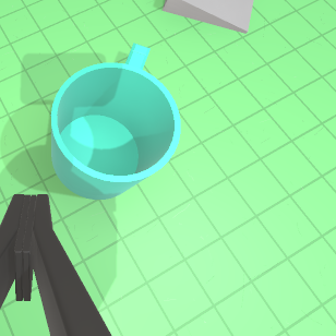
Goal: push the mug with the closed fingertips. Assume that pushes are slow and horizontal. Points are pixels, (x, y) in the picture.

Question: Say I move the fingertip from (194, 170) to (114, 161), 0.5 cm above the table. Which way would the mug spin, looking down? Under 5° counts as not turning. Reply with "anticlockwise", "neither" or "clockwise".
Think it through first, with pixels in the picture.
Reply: In the picture, it goes mostly left.
The center of mass is at (105, 134). Projected to the push's height, it's at (99, 145).
The push's line passes below the center of mass.
Pushing left, below the center of mass, turns it clockwise.
Answer: clockwise
